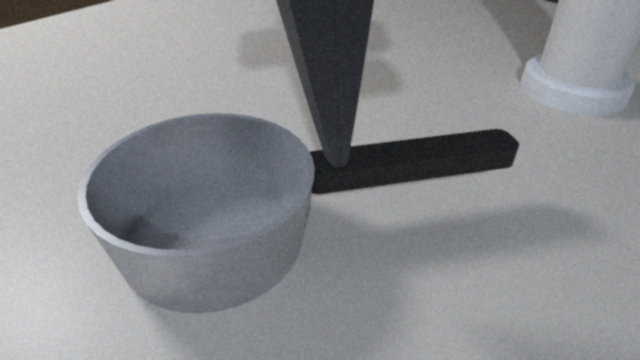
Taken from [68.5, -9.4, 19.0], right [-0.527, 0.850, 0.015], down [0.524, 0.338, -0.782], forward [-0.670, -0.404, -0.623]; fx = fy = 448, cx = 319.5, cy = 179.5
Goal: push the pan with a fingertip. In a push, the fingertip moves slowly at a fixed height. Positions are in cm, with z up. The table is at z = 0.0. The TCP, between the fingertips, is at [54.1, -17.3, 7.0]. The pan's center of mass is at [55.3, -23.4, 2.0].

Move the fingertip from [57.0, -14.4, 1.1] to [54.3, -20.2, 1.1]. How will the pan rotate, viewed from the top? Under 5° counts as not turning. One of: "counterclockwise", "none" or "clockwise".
counterclockwise
